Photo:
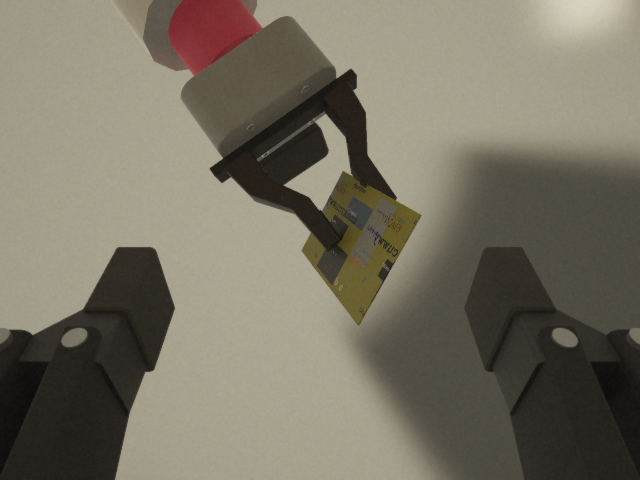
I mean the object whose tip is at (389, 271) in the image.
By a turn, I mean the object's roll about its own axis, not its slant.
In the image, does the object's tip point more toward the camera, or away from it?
toward
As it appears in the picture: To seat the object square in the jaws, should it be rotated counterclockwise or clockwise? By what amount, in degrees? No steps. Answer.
clockwise, 29.2°
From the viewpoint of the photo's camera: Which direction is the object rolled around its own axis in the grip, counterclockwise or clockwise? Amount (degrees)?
counterclockwise, 29.2°
